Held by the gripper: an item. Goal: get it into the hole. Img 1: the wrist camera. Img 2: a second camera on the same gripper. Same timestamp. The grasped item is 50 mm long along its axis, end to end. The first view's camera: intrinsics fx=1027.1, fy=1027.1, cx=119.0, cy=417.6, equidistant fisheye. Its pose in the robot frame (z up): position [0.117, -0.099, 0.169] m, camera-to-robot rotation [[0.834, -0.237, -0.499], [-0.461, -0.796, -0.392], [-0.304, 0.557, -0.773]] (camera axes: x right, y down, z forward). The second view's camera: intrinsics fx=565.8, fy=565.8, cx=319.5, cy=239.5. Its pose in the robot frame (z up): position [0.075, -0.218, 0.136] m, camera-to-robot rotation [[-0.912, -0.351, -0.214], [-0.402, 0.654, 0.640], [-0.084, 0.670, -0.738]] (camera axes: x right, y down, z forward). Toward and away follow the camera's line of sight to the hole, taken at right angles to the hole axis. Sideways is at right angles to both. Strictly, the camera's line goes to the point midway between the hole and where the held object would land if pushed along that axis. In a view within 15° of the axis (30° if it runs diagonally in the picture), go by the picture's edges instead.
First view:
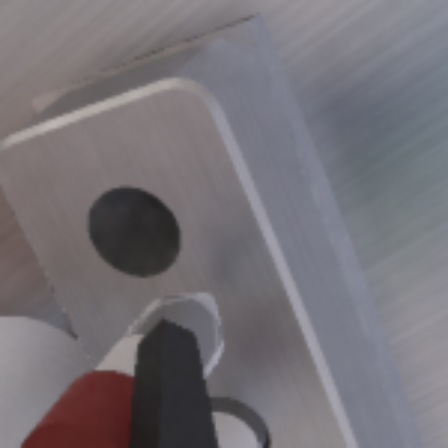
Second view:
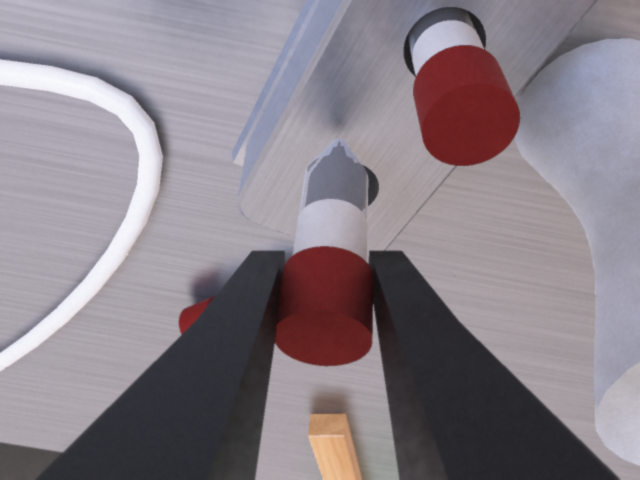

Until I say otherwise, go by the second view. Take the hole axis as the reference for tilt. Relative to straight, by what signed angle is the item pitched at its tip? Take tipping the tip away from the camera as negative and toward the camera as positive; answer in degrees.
+2°
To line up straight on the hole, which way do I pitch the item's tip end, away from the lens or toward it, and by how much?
Away from the lens, 2°
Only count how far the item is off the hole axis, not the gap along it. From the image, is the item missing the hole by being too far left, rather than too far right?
Yes
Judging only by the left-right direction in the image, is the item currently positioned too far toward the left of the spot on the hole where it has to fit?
Yes
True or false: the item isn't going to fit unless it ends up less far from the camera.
False
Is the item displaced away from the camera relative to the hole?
No
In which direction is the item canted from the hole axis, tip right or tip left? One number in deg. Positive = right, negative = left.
+4
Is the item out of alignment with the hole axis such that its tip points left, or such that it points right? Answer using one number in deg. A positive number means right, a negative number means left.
+4
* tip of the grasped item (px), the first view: [205, 302]
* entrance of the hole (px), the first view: [133, 232]
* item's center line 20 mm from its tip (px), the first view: [162, 360]
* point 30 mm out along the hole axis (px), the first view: [54, 326]
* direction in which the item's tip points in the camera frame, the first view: [0.37, -0.51, 0.78]
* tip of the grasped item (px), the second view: [339, 144]
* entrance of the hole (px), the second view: [345, 188]
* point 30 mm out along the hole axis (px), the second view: [349, 281]
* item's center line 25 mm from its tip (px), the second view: [332, 225]
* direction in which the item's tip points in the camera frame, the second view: [0.08, -0.73, 0.68]
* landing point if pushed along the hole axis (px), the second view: [338, 134]
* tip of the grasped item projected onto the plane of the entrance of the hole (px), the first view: [212, 290]
